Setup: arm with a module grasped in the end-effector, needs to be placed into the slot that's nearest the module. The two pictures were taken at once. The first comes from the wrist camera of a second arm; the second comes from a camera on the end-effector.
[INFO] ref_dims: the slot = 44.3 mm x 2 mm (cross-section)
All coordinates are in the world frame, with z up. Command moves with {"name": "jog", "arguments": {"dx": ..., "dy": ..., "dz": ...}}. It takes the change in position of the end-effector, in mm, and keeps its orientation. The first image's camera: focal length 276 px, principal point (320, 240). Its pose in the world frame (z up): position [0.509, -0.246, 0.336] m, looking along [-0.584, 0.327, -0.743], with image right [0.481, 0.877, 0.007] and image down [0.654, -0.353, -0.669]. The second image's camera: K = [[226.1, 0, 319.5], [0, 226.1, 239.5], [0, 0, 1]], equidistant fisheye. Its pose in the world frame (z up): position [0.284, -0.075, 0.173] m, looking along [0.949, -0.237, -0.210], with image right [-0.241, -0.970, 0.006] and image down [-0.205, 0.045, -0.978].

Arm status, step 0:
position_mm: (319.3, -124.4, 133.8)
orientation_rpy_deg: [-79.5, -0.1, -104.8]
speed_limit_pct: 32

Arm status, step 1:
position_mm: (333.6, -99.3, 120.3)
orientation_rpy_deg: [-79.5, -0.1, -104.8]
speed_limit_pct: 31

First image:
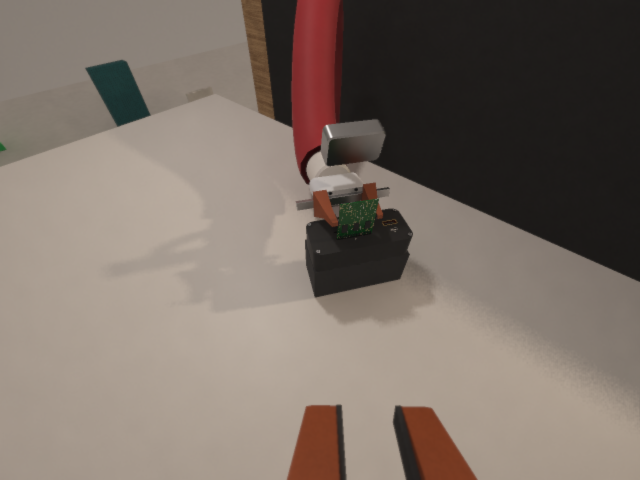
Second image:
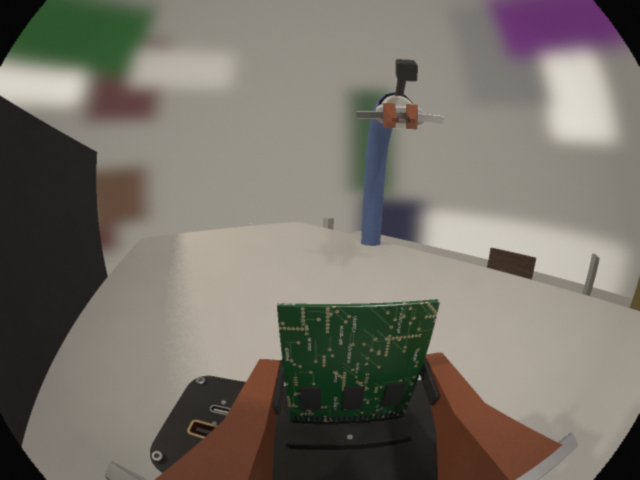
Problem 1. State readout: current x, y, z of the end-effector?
(333.6, -99.3, 120.3)
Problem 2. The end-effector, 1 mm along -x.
{"name": "jog", "arguments": {"dx": -1.0, "dy": 0.0, "dz": 0.0}}
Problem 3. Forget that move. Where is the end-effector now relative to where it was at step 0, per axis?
(14.3, 25.1, -13.5)
